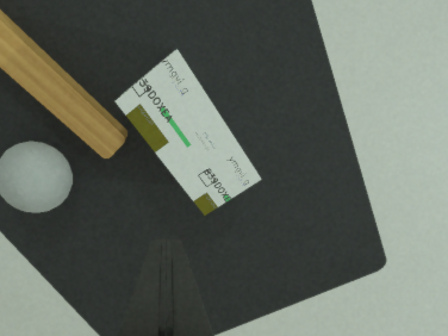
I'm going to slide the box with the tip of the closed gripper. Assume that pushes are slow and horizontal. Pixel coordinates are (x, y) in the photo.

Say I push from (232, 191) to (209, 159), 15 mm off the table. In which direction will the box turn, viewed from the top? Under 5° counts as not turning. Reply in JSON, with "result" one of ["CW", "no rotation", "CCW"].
{"result": "no rotation"}
